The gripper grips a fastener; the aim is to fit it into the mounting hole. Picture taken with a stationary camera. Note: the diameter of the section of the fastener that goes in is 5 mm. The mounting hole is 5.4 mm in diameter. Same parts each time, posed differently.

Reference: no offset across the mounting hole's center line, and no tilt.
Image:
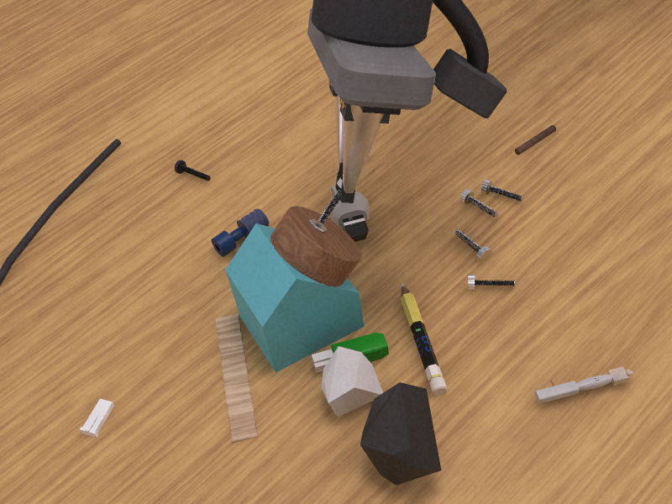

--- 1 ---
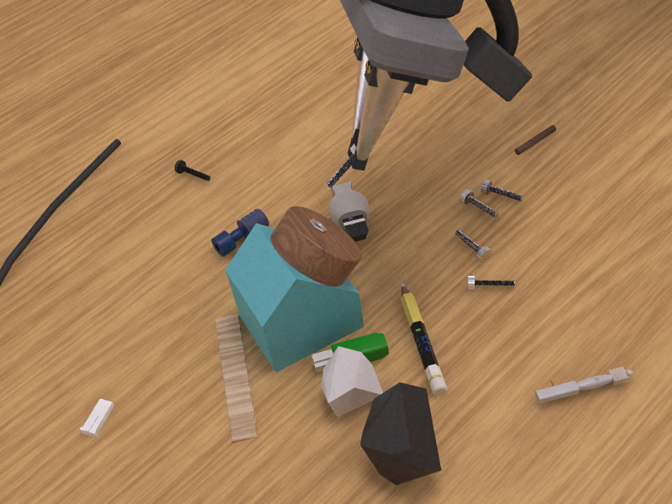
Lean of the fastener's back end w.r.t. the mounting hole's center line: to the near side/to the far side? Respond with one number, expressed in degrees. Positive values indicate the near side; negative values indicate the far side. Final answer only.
0.3
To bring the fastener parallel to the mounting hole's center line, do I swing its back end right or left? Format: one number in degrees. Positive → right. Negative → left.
-7.0
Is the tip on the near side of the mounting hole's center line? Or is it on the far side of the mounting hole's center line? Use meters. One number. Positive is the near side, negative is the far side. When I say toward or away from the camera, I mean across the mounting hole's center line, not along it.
-0.003

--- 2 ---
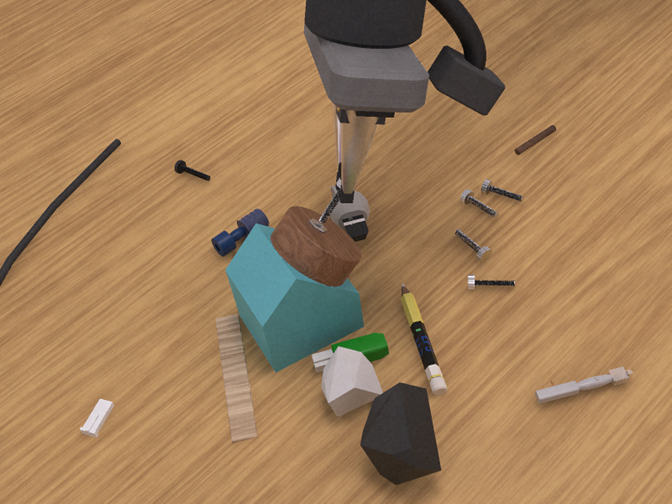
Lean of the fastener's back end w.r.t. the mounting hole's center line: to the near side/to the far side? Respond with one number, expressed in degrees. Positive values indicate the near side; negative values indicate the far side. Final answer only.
2.4
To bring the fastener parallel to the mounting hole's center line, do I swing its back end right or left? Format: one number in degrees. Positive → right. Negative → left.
1.3
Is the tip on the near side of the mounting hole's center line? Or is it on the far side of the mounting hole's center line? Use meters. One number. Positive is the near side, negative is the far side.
0.001

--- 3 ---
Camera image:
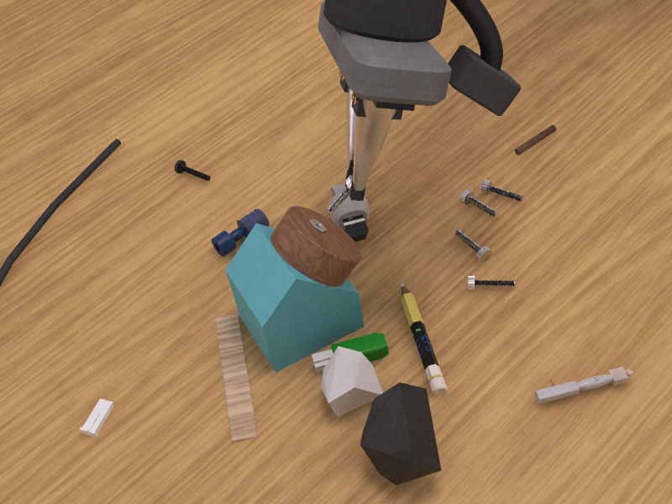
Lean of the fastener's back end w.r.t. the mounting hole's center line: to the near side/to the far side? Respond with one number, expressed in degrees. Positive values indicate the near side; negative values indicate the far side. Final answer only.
21.1
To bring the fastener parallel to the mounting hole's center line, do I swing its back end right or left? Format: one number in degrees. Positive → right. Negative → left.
-5.8
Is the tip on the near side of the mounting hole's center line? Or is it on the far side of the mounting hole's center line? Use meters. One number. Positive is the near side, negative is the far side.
-0.003

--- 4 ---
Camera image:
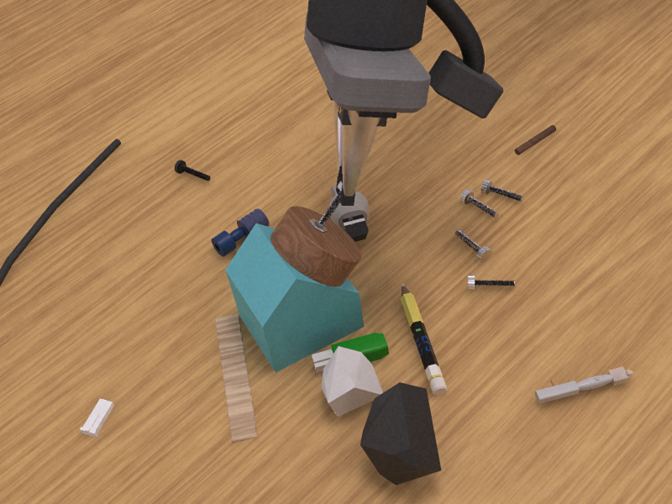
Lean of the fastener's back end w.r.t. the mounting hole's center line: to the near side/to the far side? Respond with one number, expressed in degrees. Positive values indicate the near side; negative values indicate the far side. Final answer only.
1.6
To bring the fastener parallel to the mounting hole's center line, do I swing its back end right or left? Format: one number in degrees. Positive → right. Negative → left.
-0.6
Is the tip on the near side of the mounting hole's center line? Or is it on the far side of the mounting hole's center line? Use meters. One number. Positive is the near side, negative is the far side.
-0.005

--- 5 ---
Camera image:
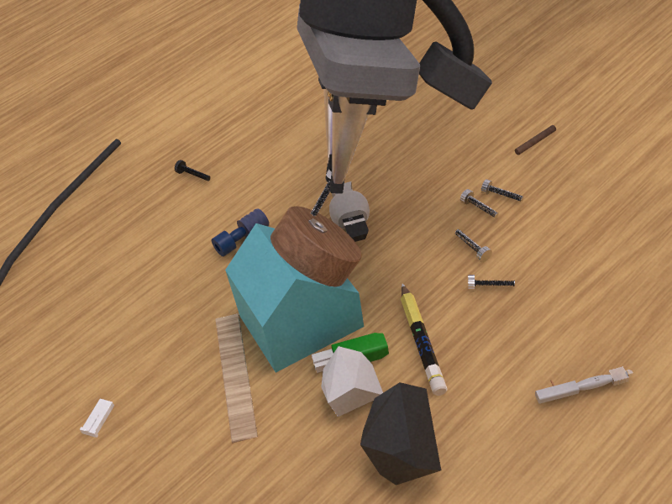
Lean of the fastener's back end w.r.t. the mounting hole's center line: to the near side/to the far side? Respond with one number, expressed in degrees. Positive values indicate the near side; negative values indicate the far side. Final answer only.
-3.3
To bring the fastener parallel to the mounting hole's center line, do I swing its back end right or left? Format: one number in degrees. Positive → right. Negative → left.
4.8
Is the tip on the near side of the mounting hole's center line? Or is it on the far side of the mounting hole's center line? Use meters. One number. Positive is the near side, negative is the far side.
-0.011

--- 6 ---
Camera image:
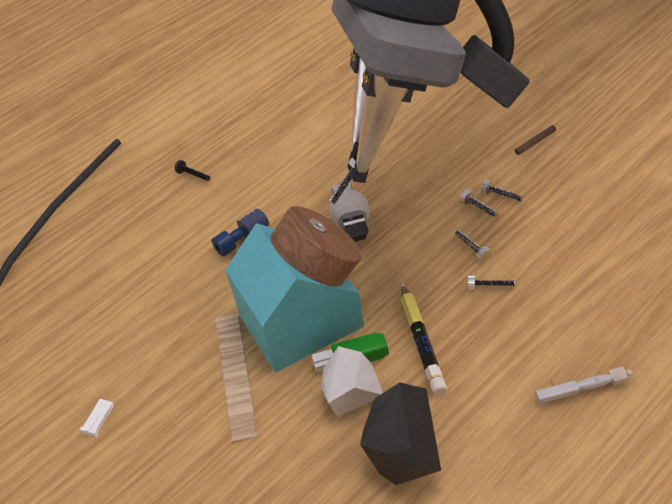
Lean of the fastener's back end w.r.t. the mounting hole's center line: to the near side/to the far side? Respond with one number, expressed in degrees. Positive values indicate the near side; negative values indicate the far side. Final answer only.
0.0
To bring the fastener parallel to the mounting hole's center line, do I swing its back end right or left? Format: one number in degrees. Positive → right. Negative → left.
0.0
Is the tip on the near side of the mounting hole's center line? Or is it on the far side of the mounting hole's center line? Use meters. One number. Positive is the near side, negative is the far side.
0.004

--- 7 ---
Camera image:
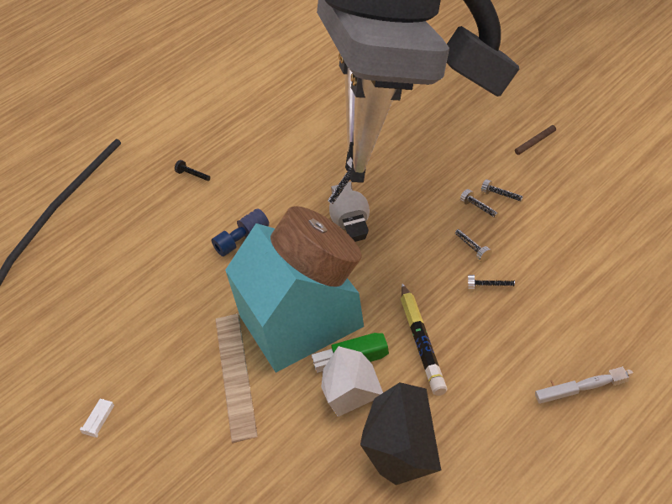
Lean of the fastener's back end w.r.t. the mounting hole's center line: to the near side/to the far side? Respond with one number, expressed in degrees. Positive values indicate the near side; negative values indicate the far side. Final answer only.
0.0
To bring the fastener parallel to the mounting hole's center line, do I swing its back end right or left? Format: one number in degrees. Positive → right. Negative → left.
0.0
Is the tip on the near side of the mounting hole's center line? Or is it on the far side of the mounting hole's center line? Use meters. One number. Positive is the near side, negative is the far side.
0.001
